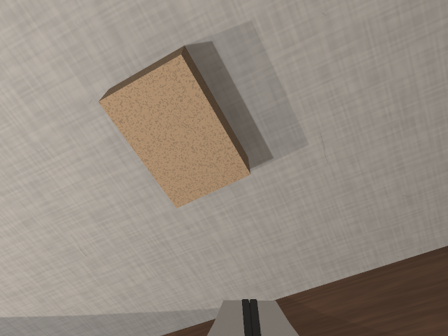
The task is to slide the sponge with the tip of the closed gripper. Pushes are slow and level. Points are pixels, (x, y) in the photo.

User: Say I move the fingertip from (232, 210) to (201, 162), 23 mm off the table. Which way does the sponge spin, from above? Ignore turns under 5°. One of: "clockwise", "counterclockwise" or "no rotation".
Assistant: no rotation

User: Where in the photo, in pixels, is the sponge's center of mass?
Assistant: (180, 132)
